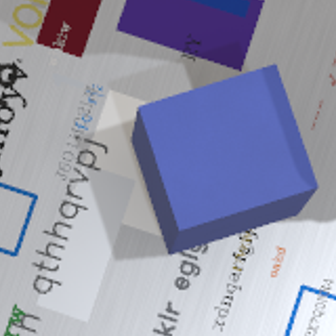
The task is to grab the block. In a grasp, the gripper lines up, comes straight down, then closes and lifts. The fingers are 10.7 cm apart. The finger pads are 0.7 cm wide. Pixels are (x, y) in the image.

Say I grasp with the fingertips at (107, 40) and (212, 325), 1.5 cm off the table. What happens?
It's held firmly, and lifts cleanly.
